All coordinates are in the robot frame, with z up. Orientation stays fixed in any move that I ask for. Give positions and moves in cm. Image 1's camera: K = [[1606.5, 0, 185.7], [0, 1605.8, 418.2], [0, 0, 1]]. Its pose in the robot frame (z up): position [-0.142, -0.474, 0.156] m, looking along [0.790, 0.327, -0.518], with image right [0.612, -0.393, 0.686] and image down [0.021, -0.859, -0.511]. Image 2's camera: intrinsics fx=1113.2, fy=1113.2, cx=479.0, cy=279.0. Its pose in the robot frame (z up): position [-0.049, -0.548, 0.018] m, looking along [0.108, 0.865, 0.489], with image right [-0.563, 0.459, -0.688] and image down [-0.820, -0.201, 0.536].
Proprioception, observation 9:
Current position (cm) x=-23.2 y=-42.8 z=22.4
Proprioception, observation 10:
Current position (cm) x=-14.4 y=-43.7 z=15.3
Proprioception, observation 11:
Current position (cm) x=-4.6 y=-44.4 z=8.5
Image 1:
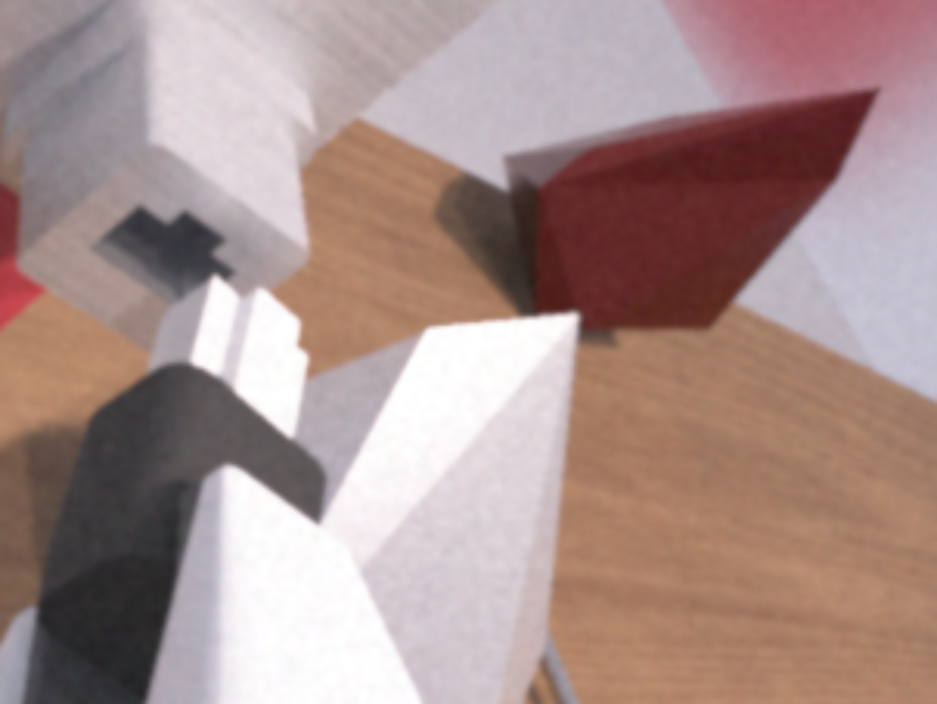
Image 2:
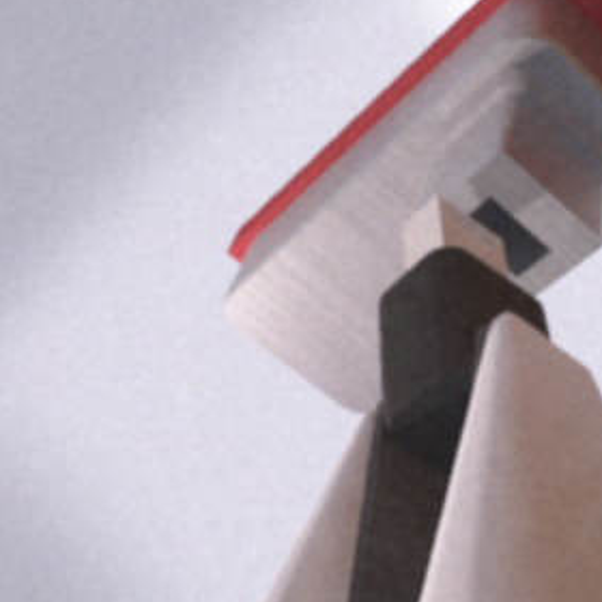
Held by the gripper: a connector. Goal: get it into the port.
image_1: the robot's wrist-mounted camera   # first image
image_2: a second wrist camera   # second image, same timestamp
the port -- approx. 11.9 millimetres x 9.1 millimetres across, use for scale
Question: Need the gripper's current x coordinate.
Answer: -4.6 cm
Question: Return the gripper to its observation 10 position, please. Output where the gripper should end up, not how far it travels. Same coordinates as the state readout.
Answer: x=-14.4 y=-43.7 z=15.3
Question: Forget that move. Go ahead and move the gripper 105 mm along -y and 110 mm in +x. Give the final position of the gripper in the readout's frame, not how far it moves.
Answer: x=6.4 y=-54.9 z=8.5
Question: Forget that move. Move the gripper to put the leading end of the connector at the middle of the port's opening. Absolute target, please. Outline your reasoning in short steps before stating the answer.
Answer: Now at x=-4.6 y=-44.4 z=8.5
Move by x=-0.4 y=0.8 z=-0.1
x: -4.6 - 0.4 = -5.0
y: -44.4 + 0.8 = -43.6
z: 8.5 - 0.1 = 8.4
So: x=-5.0 y=-43.6 z=8.4
